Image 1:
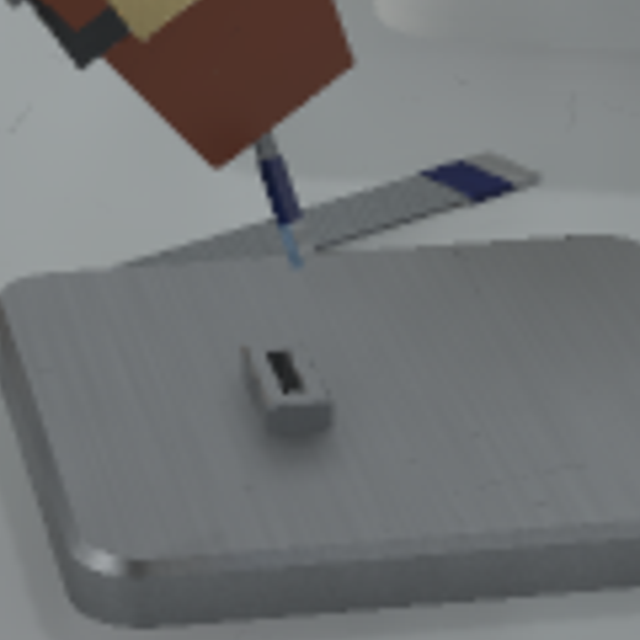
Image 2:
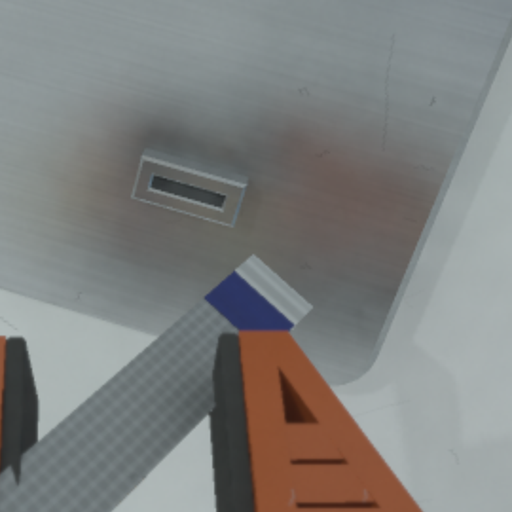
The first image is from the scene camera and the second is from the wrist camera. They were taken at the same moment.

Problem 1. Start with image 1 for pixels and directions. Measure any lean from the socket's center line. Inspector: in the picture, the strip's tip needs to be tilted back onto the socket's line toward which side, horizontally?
Left
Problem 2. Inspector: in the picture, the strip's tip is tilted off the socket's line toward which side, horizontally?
Right
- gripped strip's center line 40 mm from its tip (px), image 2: (44, 504)
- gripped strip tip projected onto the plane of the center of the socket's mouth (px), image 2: (284, 227)
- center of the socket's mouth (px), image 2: (187, 192)
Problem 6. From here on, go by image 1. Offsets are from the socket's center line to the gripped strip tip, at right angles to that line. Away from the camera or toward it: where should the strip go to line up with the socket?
Away from it
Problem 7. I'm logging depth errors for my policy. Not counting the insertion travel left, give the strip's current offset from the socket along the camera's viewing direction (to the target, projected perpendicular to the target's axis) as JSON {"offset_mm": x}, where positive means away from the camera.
{"offset_mm": -13}
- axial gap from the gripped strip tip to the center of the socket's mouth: 16 mm
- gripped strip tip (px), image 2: (280, 282)
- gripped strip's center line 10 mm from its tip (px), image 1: (269, 159)
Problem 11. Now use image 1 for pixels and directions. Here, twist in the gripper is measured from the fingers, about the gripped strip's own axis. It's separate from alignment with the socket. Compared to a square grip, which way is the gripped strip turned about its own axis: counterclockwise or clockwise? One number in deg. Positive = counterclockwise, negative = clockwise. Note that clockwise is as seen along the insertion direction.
-27
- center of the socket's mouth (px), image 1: (285, 370)
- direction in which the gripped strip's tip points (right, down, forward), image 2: [0.64, -0.44, 0.63]
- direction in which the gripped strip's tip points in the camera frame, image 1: [0.32, 0.95, 0.07]
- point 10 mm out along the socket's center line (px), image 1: (286, 271)
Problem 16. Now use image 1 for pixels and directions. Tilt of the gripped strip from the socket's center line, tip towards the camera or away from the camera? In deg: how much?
towards, 22°
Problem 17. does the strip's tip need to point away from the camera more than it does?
yes
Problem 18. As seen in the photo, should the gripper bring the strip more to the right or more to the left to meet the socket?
It should bring it more to the left.
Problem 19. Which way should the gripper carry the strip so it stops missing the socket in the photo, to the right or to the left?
It should carry it to the left.
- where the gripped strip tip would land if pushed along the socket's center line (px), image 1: (303, 429)
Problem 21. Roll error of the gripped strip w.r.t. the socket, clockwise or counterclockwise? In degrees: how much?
clockwise, 16°
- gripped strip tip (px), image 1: (305, 265)
